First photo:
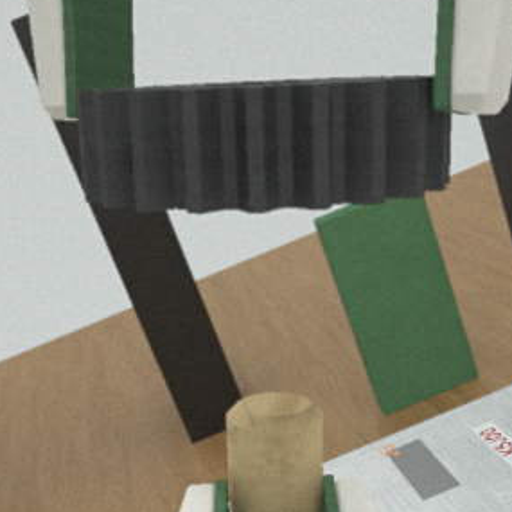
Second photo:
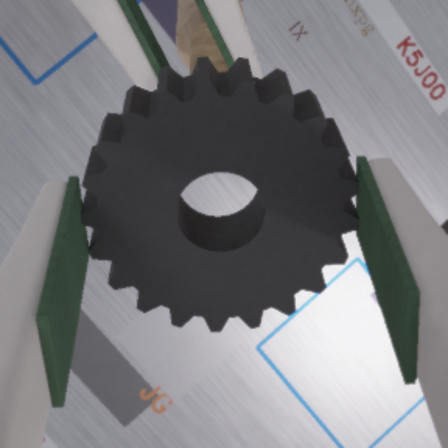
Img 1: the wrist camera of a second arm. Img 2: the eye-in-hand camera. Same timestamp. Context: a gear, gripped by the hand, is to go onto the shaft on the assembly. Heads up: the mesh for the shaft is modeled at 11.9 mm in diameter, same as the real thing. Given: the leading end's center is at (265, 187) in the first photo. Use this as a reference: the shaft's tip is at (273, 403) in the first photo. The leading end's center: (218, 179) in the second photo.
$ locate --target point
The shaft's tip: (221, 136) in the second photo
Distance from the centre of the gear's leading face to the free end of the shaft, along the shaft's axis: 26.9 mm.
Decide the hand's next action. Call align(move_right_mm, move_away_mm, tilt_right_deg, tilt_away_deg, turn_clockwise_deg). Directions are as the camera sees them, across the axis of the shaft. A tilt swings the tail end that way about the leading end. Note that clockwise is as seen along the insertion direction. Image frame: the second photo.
align(1.2, 3.9, 0, 0, 0)
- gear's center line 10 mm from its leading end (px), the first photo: (262, 94)
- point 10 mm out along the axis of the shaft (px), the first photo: (271, 325)
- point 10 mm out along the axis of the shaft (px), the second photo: (223, 157)
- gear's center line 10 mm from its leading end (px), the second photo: (220, 208)
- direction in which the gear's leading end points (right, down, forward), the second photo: [0.00, -0.33, 0.95]
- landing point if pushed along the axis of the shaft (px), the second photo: (213, 117)
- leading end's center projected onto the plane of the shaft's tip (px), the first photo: (271, 414)
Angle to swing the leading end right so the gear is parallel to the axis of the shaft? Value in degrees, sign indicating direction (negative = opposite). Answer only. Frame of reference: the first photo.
0
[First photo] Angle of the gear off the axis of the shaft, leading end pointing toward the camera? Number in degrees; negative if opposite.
0
